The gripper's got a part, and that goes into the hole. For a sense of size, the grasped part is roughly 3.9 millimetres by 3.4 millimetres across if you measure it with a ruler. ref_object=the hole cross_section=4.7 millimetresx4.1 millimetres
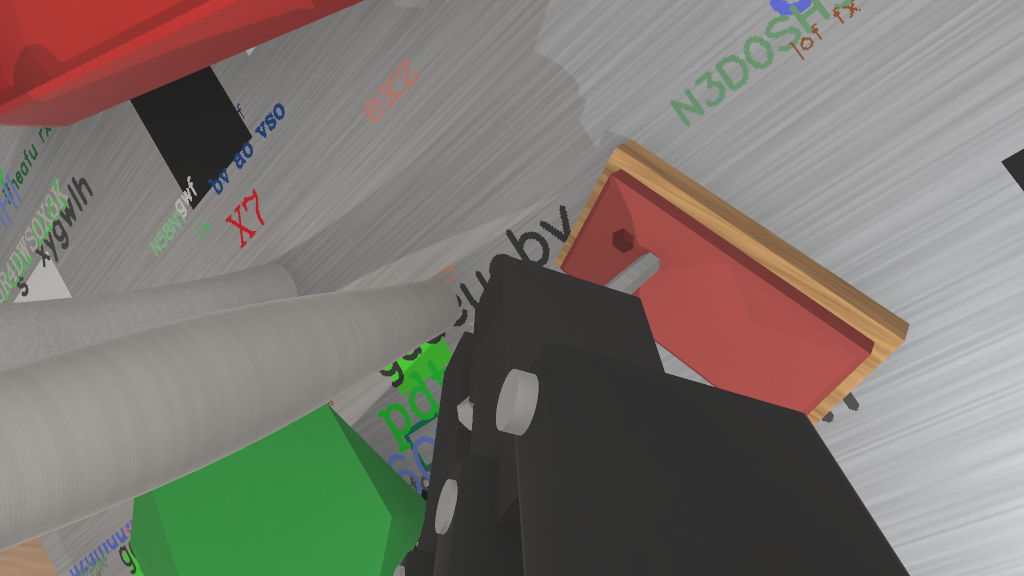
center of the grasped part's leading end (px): (650,262)
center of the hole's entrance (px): (623,240)
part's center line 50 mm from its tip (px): (474,412)
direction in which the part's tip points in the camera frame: [0.57, -0.38, 0.72]
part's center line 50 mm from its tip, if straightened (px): (480,397)
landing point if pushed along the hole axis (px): (651,261)
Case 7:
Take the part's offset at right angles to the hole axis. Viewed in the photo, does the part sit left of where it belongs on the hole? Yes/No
No
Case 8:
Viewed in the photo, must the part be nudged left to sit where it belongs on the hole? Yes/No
Yes
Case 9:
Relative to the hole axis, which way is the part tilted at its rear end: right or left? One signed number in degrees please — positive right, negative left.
-1
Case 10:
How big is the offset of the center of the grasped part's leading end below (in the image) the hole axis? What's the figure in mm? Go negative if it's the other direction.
2.7
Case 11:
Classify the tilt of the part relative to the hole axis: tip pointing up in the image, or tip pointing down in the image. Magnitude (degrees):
up, 3°
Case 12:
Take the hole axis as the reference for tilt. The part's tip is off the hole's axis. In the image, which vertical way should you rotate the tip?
Down
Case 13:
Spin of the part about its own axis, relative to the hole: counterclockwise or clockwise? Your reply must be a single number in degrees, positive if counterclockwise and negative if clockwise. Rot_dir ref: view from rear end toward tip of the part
-1
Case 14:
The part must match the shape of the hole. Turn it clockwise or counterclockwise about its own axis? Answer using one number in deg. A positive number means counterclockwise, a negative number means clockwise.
1
